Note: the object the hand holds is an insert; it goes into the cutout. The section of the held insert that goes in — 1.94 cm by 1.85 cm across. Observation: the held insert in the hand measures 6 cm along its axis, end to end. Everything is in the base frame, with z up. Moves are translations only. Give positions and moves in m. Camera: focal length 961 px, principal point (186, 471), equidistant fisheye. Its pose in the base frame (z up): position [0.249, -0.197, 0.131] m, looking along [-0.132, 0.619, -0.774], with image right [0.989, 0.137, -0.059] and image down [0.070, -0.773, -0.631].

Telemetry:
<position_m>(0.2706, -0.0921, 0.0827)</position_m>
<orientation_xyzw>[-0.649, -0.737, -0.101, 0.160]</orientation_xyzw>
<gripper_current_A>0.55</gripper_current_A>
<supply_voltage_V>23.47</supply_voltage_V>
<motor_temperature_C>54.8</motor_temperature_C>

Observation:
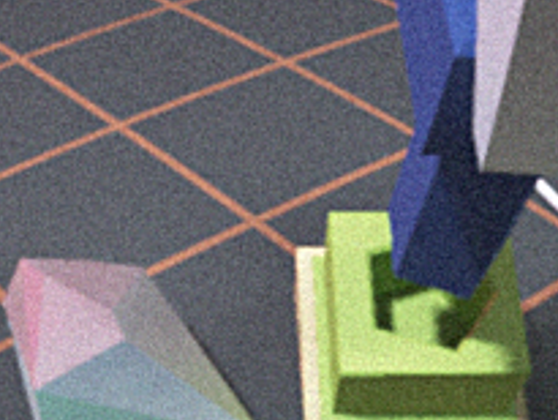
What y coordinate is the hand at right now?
-0.0921

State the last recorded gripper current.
0.55 A

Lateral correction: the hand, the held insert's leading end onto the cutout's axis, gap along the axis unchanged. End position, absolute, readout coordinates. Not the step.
(0.2709, -0.0923, 0.0826)
